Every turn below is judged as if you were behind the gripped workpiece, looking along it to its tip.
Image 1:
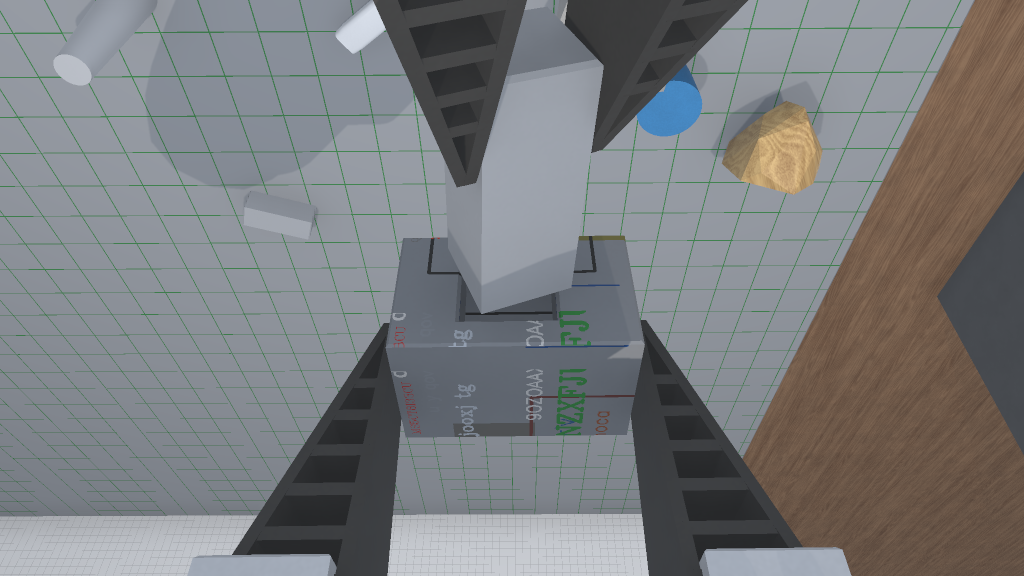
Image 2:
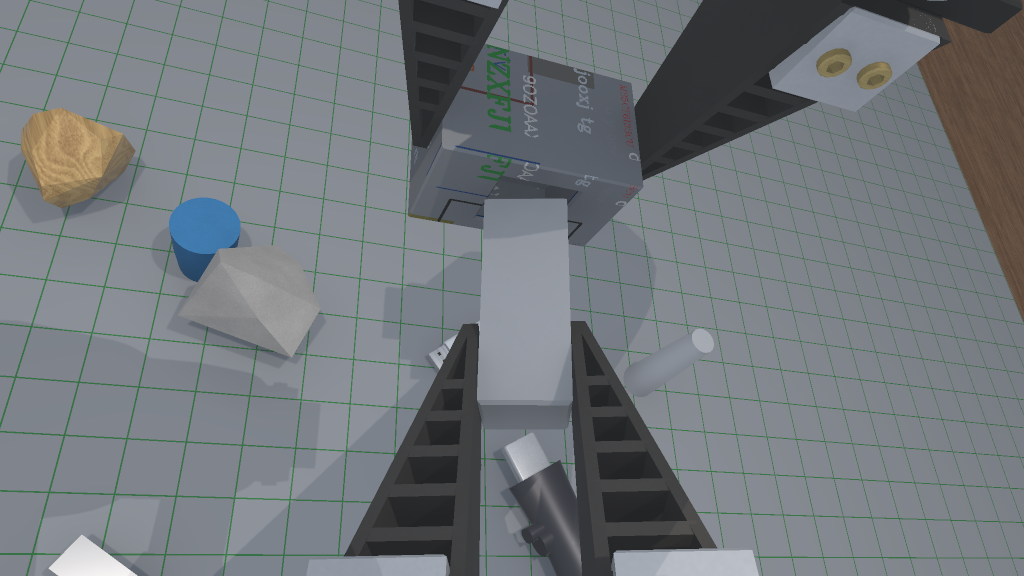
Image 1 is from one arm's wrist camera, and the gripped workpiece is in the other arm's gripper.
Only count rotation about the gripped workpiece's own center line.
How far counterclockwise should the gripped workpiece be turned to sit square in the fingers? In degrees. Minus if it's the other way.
0

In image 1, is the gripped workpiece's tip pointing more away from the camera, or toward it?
Away

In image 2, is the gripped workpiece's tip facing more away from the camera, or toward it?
Away
